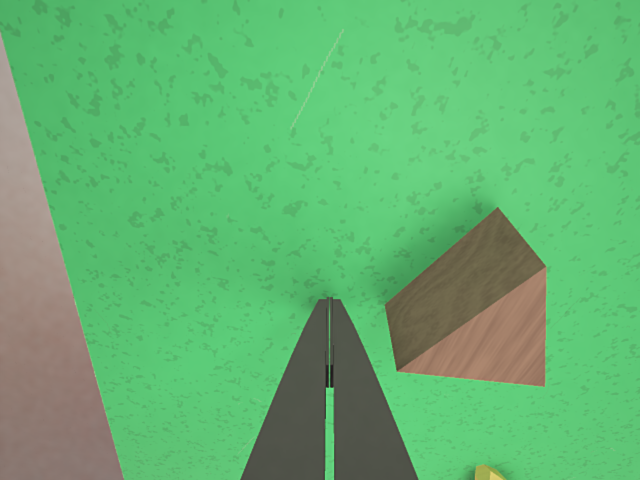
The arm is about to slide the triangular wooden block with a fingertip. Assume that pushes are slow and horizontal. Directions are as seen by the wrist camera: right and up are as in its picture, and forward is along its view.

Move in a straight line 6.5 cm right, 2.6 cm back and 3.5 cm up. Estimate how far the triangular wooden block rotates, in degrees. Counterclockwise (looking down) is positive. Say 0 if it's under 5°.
-14

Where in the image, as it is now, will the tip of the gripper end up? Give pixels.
(500, 231)
